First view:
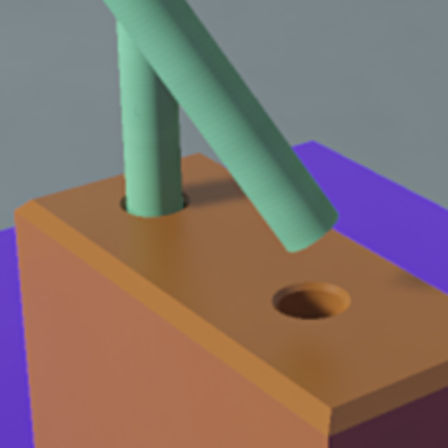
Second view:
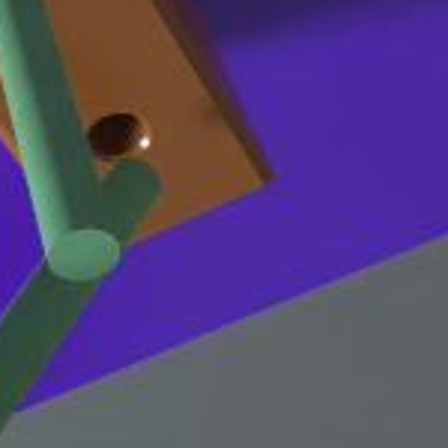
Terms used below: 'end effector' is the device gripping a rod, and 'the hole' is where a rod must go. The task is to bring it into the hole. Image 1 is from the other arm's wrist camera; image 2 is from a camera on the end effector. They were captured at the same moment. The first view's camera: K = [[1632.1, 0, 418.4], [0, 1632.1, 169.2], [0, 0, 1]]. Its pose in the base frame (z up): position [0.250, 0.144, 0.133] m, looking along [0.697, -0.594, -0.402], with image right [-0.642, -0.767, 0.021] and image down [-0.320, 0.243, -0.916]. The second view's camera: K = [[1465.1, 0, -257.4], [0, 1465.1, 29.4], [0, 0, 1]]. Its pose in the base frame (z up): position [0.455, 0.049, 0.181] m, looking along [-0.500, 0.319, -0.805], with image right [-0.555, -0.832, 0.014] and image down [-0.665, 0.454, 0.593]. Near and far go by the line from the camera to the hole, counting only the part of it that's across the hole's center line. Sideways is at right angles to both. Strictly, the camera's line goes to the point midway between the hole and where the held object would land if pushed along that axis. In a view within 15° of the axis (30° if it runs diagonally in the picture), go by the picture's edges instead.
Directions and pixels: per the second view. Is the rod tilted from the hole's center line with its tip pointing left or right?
Right
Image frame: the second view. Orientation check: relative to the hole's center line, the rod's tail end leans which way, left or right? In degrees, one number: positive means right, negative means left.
-28
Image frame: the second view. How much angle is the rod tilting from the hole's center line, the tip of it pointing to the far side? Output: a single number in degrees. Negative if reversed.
+20
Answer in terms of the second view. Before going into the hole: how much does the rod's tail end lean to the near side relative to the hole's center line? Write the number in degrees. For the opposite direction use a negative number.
+20
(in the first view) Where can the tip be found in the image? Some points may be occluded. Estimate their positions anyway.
(313, 231)
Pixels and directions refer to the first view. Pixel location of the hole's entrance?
(311, 300)
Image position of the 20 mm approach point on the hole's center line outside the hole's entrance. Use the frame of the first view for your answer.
(309, 83)
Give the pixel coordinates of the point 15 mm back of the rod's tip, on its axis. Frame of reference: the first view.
(210, 90)
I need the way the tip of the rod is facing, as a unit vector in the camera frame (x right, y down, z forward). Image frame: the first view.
[0.54, 0.78, 0.30]
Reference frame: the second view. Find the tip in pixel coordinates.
(134, 180)
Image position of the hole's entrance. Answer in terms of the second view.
(117, 137)
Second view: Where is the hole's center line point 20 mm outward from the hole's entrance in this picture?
(165, 278)
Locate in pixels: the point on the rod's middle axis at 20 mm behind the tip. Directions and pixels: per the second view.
(57, 290)
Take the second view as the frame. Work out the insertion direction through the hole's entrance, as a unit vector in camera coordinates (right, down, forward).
[-0.01, -0.59, 0.81]
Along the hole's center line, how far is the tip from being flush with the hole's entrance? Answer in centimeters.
0.66 cm
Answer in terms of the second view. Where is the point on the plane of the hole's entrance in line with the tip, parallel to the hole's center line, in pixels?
(119, 137)
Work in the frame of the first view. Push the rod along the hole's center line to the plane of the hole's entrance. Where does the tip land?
(313, 300)
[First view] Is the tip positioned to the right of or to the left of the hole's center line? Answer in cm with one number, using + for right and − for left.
+0.02
